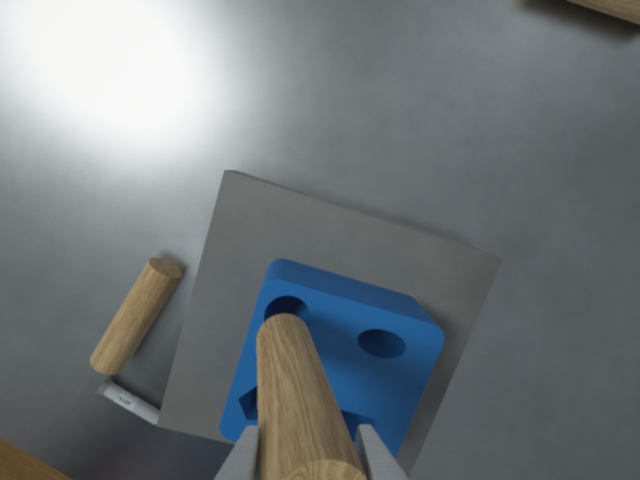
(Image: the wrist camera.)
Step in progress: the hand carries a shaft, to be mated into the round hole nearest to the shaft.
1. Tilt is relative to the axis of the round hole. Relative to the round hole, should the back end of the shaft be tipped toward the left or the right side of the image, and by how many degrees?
Toward the left side, 7 degrees
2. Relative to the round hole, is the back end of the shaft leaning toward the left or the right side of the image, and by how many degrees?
Toward the right side, 7 degrees
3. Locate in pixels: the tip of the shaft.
(283, 338)
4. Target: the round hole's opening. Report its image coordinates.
(287, 317)
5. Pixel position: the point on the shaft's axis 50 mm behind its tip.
(296, 406)
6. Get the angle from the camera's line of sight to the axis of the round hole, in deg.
24°
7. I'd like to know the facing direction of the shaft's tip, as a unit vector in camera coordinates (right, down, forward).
[-0.19, -0.14, 0.97]
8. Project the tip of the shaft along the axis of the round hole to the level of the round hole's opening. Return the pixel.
(285, 317)
